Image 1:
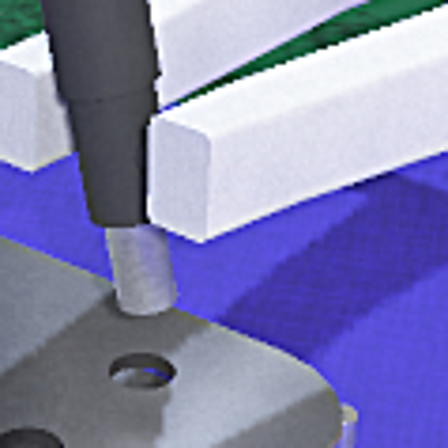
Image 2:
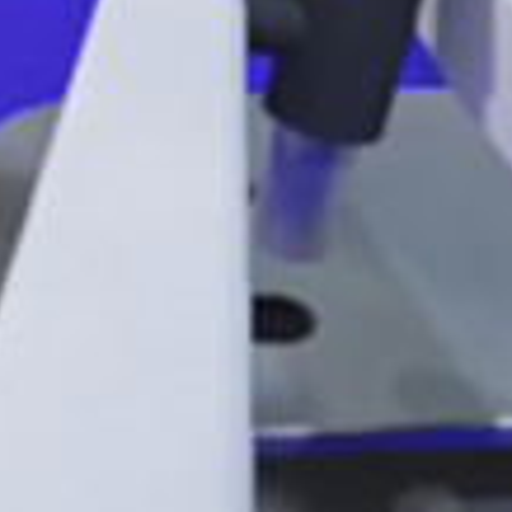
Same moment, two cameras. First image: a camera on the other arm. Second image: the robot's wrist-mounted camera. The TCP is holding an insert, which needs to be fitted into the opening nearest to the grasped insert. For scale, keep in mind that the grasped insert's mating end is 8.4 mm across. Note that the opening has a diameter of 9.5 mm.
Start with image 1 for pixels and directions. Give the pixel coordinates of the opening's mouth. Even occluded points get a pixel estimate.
(142, 371)
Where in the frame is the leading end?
(148, 301)
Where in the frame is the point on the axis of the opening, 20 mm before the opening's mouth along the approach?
(145, 245)
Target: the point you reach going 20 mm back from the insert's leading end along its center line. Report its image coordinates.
(124, 168)
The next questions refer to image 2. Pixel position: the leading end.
(286, 242)
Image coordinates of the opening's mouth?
(269, 318)
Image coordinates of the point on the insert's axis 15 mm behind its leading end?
(324, 106)
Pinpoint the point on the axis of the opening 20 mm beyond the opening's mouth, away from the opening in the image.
(281, 145)
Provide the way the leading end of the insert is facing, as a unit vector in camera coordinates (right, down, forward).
[-0.20, 0.93, 0.31]
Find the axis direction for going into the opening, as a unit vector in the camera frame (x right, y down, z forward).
[0.00, 0.93, 0.37]
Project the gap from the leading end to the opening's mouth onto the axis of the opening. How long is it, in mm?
10.1 mm
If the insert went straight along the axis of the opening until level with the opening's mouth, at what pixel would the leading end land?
(280, 329)
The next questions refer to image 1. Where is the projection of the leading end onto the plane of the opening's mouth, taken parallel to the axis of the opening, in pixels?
(147, 363)
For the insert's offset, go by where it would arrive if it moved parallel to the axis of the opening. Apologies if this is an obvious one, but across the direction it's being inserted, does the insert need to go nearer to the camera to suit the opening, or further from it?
nearer
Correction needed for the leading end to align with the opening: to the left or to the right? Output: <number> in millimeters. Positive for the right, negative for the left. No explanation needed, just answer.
-0.6
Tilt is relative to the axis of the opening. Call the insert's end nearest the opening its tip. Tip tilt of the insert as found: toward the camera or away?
As found, the tip is tilted 5° toward the camera.
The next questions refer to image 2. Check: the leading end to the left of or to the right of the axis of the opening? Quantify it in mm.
1.1 mm right
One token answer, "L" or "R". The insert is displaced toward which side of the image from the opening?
R
